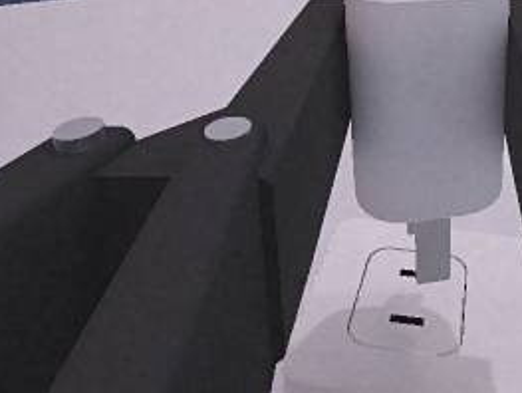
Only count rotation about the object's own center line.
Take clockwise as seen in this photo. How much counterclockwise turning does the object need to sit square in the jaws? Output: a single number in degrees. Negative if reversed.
-10

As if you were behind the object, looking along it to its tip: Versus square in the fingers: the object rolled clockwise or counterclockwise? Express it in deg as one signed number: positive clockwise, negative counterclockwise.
-10

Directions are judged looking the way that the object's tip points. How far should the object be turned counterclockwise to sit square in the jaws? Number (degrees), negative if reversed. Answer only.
-10

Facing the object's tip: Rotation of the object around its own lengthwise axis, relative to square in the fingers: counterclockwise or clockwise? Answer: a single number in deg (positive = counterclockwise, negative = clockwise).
-10
